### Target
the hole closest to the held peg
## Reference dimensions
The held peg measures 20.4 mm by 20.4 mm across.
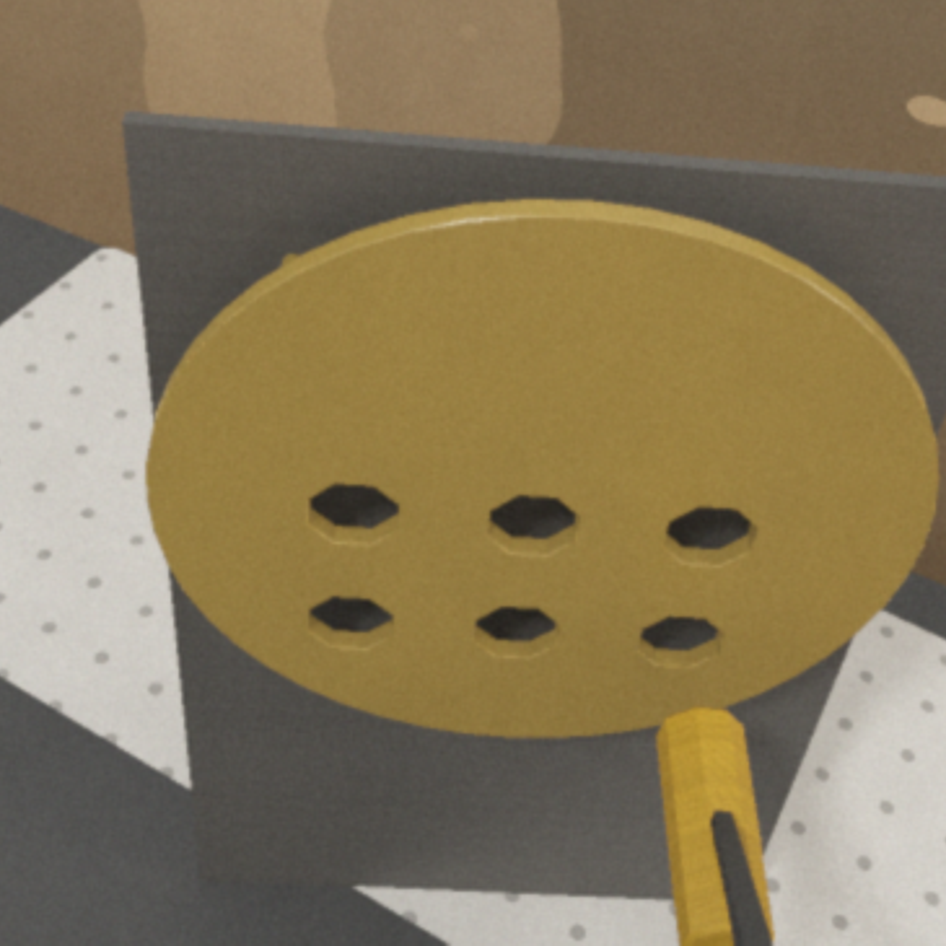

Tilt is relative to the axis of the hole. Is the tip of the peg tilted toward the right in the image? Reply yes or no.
no
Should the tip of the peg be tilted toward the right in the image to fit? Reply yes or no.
yes
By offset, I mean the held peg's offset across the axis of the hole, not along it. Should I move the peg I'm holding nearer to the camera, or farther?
I should move it nearer.
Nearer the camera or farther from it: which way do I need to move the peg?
Nearer the camera.
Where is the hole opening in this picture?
(680, 642)
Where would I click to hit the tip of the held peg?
(698, 726)
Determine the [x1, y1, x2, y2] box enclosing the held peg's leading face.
[662, 707, 735, 745]
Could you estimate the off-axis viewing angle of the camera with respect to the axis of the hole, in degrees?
55°
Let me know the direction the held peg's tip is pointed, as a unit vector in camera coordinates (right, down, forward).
[-0.04, -0.69, 0.72]
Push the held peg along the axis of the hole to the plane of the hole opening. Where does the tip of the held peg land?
(691, 655)
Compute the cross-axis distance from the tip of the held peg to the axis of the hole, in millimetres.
6.8 mm
